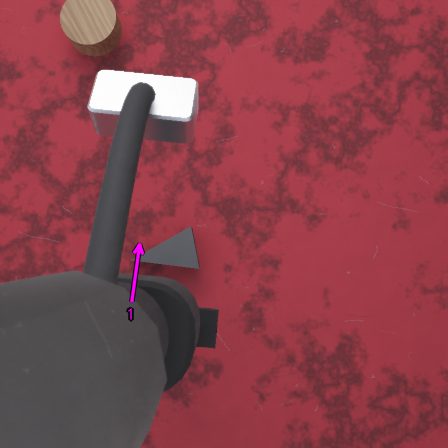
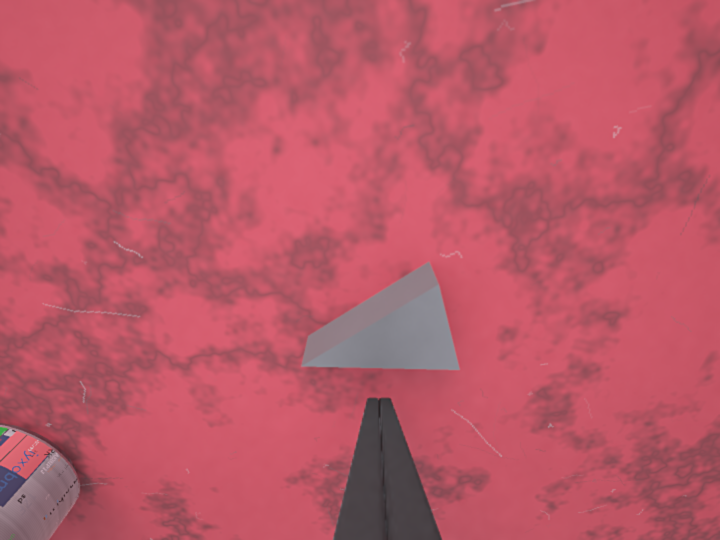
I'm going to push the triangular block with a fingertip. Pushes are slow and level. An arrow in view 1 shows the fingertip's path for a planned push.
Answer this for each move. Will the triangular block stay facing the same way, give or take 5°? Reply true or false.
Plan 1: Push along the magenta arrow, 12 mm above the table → false
